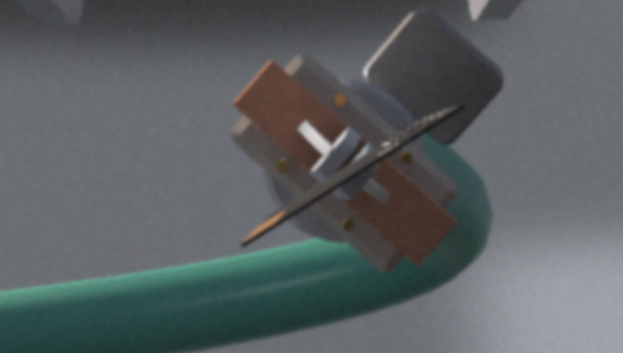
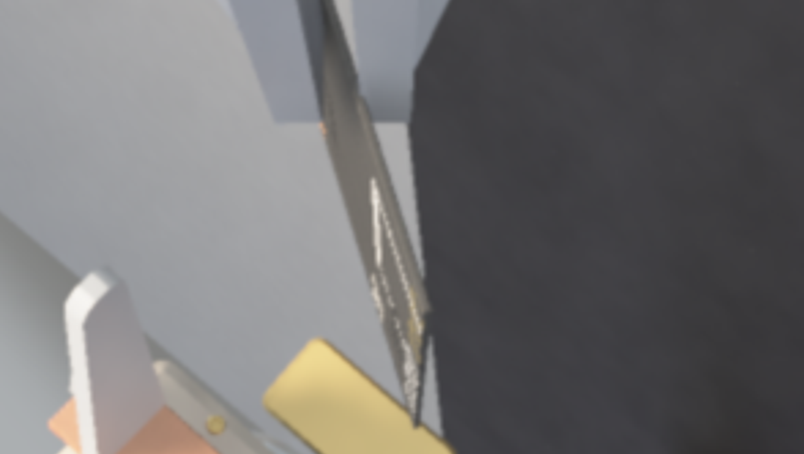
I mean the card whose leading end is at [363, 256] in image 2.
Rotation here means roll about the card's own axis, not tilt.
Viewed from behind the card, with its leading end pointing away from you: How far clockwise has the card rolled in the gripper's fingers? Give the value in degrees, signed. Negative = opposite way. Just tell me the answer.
-16.6
